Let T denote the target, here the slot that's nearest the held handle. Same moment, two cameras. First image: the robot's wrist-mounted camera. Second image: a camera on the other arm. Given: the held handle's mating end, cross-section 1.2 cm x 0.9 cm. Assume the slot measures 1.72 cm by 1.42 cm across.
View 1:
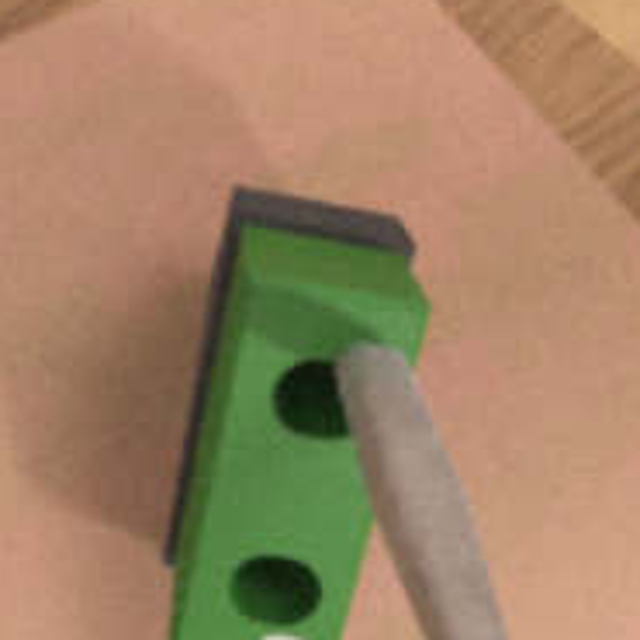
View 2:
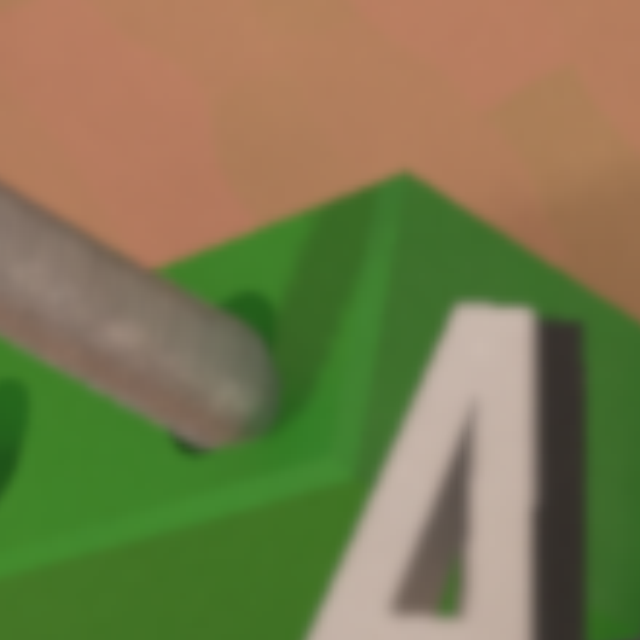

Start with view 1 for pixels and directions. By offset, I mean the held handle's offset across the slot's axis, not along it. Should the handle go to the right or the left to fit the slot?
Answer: It should go to the left.
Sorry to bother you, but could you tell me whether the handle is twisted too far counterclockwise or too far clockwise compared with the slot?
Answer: Counterclockwise
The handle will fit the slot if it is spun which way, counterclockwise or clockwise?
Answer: clockwise
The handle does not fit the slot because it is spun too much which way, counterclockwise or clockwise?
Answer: counterclockwise
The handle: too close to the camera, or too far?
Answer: Too close
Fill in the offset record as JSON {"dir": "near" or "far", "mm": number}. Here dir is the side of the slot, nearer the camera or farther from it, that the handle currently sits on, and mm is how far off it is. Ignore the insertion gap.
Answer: {"dir": "near", "mm": 4}
